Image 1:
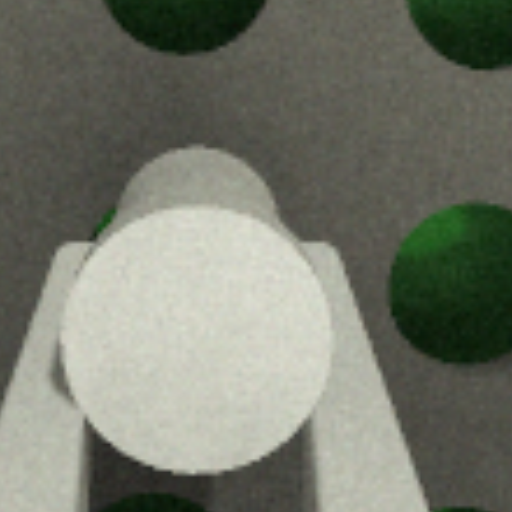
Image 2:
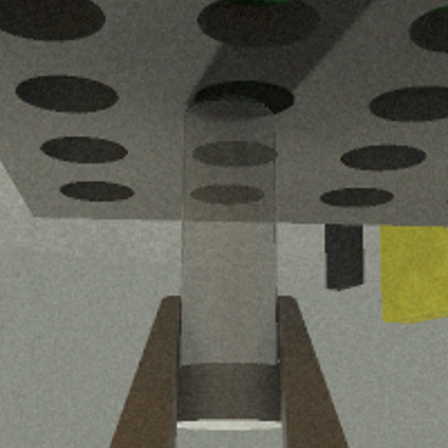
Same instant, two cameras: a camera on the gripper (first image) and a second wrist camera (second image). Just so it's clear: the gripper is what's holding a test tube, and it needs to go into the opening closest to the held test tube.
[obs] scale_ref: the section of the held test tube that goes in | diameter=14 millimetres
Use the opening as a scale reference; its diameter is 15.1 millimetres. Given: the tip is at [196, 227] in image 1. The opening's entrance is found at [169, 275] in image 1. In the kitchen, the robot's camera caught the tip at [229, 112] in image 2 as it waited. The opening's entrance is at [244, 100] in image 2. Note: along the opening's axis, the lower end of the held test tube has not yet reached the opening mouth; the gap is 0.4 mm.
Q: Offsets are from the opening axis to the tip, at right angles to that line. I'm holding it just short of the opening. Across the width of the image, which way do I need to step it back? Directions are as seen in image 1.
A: To the left.
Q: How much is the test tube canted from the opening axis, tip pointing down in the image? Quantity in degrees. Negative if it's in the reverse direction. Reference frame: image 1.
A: -2.5
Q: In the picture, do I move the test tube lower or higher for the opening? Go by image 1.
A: Move it lower in the picture.
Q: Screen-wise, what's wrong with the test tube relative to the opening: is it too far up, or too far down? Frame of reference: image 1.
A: It's too far up on the screen.
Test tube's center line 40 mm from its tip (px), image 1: [196, 318]
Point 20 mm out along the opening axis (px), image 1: [168, 309]
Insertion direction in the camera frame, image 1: [-0.01, -0.03, 1.00]
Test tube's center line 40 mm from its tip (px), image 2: [229, 373]
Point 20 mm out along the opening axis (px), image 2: [243, 229]
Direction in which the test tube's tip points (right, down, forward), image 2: [0.00, -0.96, 0.29]
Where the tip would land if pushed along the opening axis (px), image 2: [229, 109]
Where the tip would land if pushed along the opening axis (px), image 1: [196, 226]
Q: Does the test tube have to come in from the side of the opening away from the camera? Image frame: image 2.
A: Yes
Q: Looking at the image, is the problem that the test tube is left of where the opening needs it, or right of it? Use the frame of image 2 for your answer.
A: It's left of it.
